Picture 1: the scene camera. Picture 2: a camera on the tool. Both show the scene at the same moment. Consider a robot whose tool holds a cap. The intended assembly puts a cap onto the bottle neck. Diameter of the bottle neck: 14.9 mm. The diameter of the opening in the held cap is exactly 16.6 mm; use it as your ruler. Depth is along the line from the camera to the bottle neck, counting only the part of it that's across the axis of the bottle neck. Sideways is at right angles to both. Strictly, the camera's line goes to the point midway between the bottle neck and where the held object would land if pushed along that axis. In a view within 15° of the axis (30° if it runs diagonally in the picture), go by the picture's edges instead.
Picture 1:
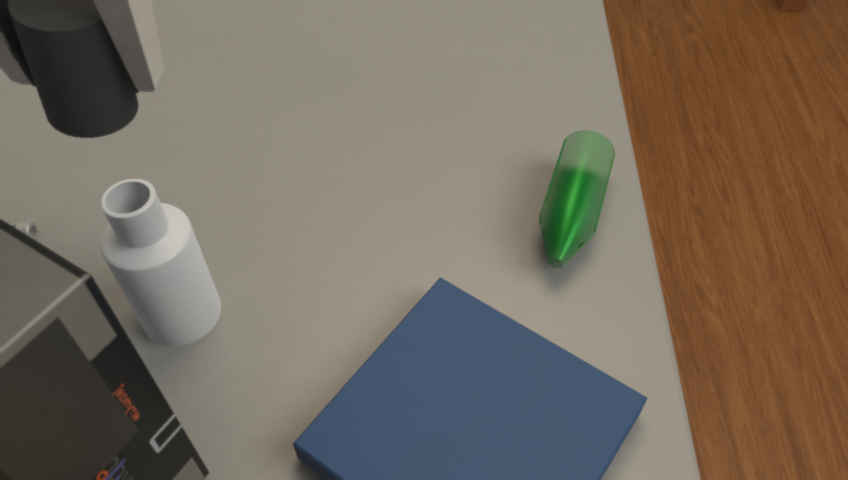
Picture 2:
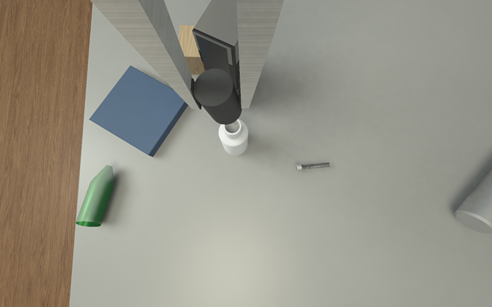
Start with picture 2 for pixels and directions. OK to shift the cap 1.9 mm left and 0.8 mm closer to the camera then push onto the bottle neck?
No. That move goes the wrong way. Swing the cap's top 8° right, pivoting on its bottom. Move the cap 1.9 mm right and 0.8 mm closer to the camera. Then push it straight on.

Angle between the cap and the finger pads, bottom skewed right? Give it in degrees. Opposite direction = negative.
8

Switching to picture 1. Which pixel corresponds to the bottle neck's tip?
[127, 197]

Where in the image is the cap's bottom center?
[93, 108]

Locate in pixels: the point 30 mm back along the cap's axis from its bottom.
[63, 2]

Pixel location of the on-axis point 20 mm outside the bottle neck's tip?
[103, 145]

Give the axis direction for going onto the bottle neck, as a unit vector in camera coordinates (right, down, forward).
[0.00, 0.63, 0.78]

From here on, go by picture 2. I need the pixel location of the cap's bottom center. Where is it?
[226, 109]

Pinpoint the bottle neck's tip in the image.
[232, 125]

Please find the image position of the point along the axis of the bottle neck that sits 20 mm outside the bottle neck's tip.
[230, 117]

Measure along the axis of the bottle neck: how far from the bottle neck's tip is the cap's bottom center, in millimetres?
32.8 mm

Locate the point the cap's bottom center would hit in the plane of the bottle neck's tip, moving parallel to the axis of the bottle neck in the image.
[229, 125]

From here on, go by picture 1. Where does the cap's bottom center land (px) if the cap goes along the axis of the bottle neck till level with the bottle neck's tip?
[134, 198]

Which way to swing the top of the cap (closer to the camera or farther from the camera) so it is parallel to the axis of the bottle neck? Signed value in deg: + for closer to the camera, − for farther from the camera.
-4

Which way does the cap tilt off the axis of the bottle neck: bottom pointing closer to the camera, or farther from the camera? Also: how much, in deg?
farther, 4°

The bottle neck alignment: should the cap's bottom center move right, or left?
left

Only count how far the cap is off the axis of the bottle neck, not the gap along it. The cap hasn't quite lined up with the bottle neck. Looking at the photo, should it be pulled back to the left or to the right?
It should be pulled back to the left.
